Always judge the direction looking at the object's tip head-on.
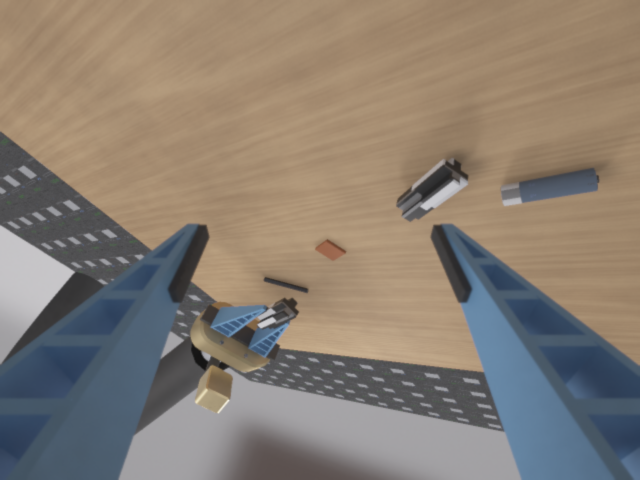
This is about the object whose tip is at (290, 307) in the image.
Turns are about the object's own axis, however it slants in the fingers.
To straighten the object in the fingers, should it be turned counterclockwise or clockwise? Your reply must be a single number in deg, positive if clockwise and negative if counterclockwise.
-12
